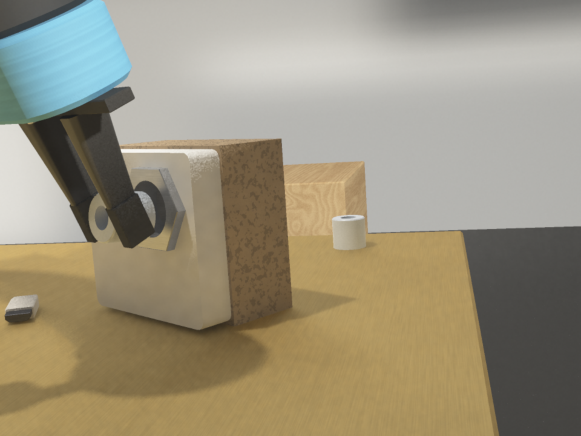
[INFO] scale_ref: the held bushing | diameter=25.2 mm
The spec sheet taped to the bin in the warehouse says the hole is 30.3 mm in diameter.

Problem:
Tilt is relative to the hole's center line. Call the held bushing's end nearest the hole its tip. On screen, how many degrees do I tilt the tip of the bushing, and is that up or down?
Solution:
6°, up

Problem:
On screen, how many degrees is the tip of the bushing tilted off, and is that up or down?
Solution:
6°, down

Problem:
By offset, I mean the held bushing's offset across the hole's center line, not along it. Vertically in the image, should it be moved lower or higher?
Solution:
Higher

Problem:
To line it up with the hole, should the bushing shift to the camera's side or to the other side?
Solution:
the other side

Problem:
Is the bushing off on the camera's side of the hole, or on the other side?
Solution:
the camera's side

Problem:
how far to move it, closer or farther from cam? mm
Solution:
farther, 5.3 mm
